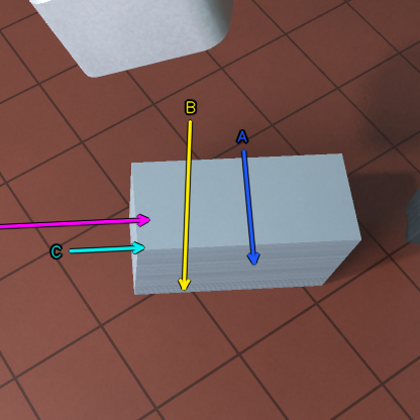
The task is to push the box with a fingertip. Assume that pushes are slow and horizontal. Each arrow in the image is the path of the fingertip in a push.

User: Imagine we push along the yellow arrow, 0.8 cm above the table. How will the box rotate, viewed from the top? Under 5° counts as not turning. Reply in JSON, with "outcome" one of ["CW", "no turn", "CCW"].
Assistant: {"outcome": "CCW"}
